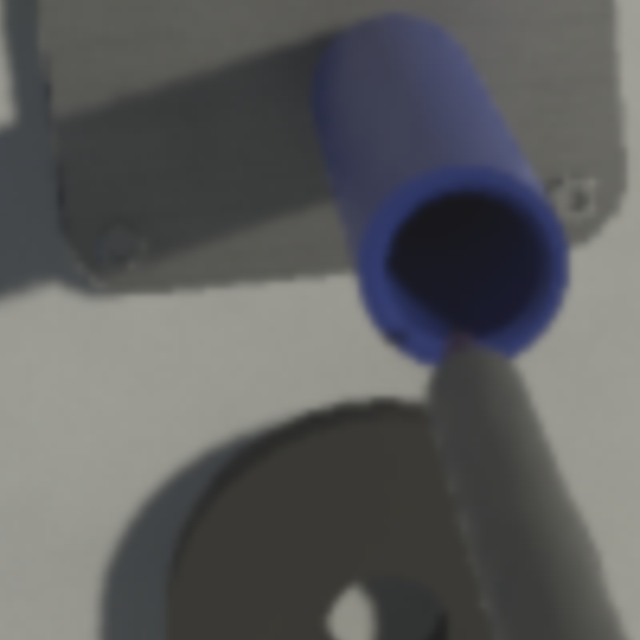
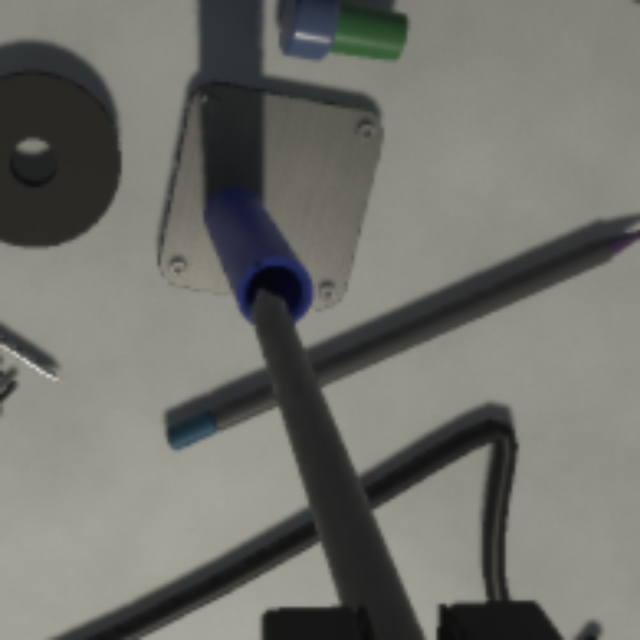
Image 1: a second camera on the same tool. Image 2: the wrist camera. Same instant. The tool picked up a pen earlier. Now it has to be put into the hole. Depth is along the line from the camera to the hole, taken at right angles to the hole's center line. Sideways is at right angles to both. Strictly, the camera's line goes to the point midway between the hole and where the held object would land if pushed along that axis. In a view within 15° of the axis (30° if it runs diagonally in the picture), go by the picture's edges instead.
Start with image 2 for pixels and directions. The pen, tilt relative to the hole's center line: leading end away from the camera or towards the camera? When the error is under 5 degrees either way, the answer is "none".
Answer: none
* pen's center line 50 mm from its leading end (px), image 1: (546, 600)
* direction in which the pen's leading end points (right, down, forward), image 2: [-0.03, -0.31, 0.95]

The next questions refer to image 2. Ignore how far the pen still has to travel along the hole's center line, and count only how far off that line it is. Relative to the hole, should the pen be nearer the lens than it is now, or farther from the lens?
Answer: Farther
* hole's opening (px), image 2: (274, 293)
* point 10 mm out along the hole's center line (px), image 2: (283, 309)
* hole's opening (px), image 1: (463, 269)
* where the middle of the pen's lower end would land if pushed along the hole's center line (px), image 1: (449, 321)
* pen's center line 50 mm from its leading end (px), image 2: (295, 385)
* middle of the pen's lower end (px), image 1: (453, 332)
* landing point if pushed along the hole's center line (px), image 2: (258, 284)
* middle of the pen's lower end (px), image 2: (260, 288)
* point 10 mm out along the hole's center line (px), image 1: (478, 305)

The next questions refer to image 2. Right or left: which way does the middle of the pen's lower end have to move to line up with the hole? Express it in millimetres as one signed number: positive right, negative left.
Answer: +2

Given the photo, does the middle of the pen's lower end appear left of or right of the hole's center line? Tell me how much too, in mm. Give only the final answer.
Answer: left, 2 mm

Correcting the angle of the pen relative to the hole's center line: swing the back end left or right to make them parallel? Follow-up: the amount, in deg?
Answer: right, 2 degrees

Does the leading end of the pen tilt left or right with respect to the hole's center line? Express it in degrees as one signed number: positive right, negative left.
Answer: +2
